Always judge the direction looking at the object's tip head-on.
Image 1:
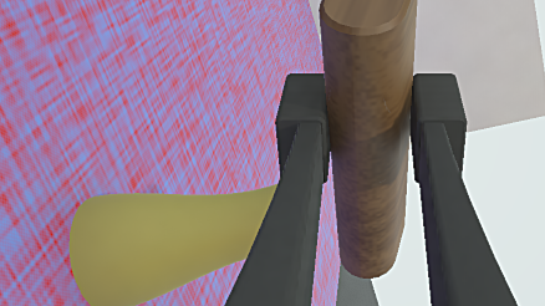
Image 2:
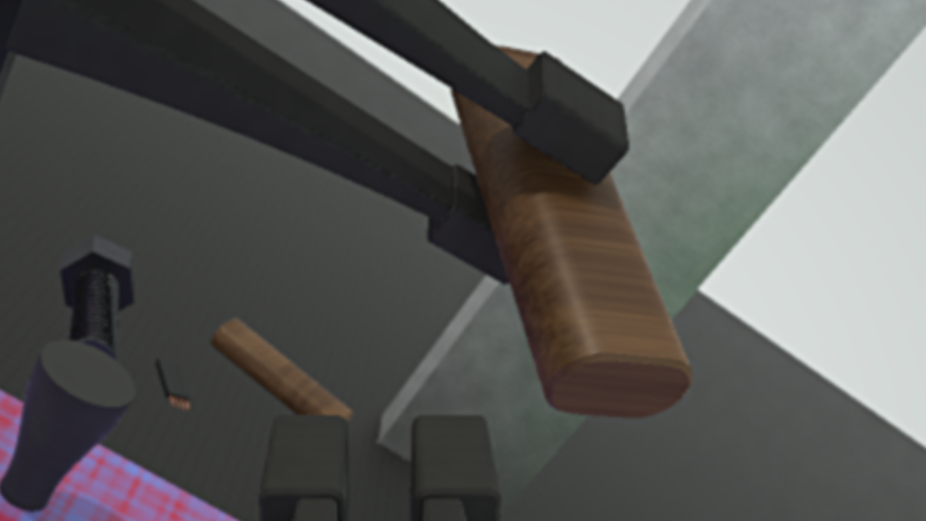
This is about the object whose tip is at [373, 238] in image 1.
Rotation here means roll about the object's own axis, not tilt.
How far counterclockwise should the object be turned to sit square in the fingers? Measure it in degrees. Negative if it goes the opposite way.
-14.2

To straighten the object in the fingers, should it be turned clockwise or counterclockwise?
clockwise

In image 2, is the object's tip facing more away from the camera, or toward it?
toward
